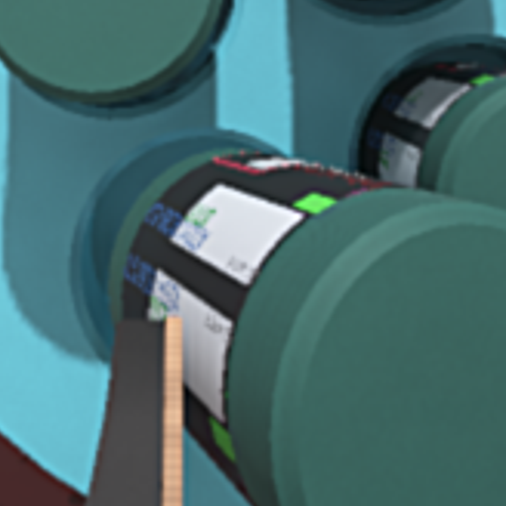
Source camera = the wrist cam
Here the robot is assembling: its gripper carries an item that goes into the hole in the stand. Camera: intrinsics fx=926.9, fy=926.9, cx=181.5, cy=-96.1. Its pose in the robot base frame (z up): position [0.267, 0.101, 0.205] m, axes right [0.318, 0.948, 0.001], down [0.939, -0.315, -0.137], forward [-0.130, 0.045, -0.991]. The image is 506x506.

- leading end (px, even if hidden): (225, 274)
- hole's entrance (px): (206, 267)
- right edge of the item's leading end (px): (325, 266)
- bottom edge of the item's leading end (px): (227, 394)
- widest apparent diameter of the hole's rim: 265 px
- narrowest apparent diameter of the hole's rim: 252 px
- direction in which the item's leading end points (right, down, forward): [-0.32, 0.16, 0.94]
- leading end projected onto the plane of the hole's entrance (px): (218, 238)

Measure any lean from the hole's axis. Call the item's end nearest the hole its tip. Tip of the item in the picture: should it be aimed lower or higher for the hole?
higher

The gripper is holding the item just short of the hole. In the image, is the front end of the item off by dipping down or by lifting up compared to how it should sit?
down

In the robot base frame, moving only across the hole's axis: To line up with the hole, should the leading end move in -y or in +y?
-y

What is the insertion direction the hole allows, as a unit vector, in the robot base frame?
[0.00, 0.00, -1.00]

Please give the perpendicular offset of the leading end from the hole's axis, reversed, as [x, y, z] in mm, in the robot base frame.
[4.5, -4.3, 0.0]

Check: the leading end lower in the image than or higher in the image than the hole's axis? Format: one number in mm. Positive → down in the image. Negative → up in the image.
-5.6

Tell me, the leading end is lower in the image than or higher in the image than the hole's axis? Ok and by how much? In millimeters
higher, 5.6 mm

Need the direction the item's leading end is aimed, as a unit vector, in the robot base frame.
[-0.07, -0.31, -0.95]

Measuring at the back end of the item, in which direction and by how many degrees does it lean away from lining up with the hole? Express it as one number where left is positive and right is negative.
-18°

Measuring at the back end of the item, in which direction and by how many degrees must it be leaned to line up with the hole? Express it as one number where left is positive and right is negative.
+18°

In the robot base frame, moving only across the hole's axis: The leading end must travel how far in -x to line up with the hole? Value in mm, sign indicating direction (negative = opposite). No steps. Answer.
-4.5
